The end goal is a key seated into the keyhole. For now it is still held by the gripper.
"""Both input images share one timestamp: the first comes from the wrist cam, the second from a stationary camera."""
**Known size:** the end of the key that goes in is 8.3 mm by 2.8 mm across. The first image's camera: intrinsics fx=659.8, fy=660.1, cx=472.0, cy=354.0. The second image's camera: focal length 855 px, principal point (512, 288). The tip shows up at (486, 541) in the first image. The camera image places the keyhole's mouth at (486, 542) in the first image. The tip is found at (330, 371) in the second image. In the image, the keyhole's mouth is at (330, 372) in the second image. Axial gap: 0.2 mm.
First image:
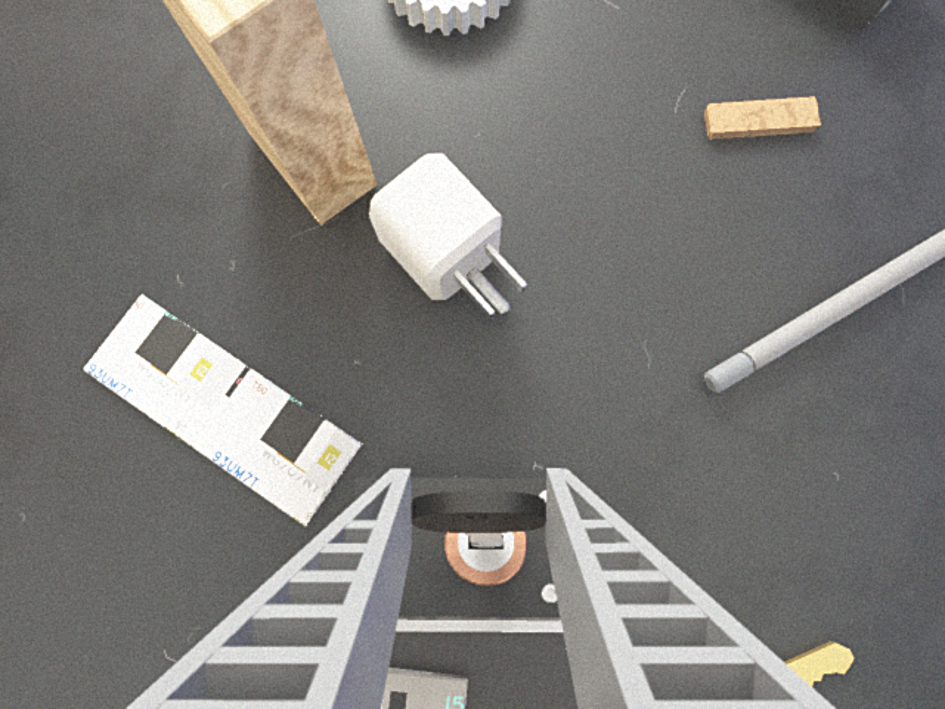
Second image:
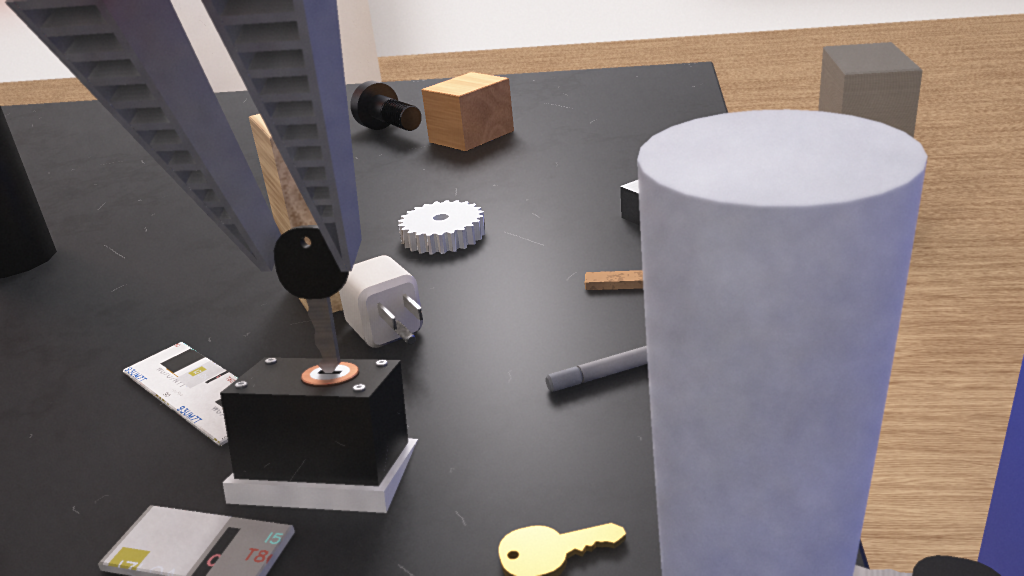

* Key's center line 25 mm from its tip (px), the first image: (482, 526)
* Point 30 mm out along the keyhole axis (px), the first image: (487, 523)
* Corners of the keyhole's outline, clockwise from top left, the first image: (468, 534), (503, 534), (503, 549), (468, 549)
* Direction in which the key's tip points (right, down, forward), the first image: [0.05, 0.39, 0.92]
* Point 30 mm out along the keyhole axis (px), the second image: (320, 294)
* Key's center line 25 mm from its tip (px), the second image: (319, 306)
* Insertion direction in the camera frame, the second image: [0.06, 0.96, 0.28]
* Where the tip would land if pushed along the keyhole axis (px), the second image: (330, 372)
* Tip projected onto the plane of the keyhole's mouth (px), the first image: (486, 541)
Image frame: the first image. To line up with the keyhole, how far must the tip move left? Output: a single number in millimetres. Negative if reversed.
0.0
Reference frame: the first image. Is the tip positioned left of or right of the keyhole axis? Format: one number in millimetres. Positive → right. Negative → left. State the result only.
0.0
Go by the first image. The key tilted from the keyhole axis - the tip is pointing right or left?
Right
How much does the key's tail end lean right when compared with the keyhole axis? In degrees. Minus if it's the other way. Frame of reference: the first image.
-3
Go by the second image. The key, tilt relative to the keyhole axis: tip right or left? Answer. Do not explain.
Right
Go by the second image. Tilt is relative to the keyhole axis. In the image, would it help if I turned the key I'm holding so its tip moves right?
No
